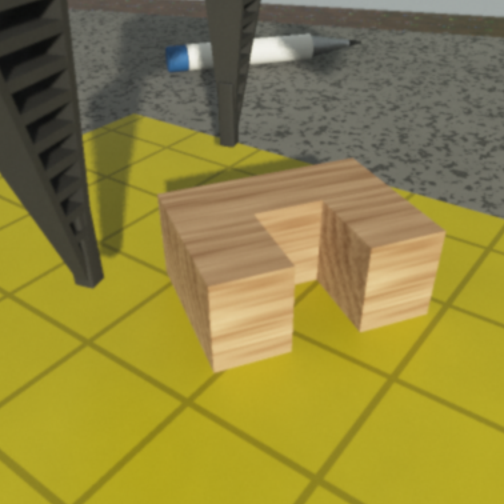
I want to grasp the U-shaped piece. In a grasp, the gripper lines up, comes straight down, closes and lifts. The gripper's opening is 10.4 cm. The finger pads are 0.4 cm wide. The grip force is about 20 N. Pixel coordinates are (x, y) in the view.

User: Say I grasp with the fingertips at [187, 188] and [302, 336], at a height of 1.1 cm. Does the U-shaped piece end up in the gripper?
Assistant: Yes
